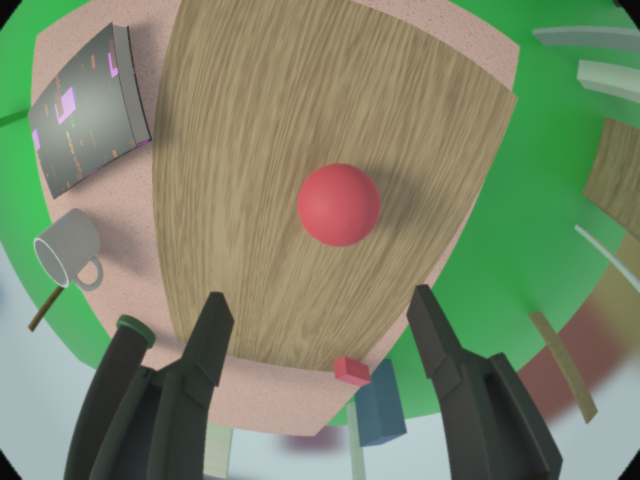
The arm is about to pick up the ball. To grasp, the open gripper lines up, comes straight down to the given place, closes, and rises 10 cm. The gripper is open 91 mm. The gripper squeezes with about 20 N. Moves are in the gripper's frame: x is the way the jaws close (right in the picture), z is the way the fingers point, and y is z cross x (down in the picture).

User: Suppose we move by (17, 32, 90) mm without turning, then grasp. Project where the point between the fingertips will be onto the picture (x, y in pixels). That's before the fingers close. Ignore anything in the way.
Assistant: (338, 251)

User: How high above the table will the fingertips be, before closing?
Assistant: 45 mm

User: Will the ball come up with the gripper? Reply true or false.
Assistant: false
